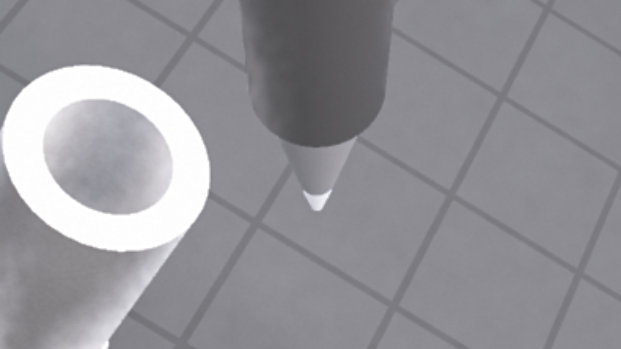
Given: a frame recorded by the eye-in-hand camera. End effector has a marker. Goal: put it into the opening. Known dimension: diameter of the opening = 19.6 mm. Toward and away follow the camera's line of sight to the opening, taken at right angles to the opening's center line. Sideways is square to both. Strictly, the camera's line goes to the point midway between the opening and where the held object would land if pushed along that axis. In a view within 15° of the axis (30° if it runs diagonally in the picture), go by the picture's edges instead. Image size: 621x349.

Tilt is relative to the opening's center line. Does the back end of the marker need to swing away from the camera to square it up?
Yes

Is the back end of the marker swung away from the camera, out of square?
No

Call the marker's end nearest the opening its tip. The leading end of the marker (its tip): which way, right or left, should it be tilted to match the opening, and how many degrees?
Left, 17°

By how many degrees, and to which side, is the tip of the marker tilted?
17° to the right

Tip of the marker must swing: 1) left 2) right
1

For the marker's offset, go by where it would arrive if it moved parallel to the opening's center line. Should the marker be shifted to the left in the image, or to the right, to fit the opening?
It should be shifted to the left.
